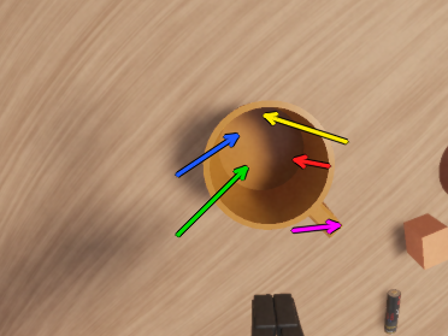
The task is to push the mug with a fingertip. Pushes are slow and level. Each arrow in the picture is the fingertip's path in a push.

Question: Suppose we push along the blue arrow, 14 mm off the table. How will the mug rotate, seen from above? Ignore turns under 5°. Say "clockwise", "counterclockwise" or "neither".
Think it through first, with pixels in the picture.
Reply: The push goes from [177, 174] to [236, 135].
In the picture, it goes mostly right.
The center of mass is at [270, 160]. Projected to the push's height, it's at [268, 156].
The push's line passes above the center of mass.
Pushing right, above the center of mass, turns it clockwise.
Answer: clockwise
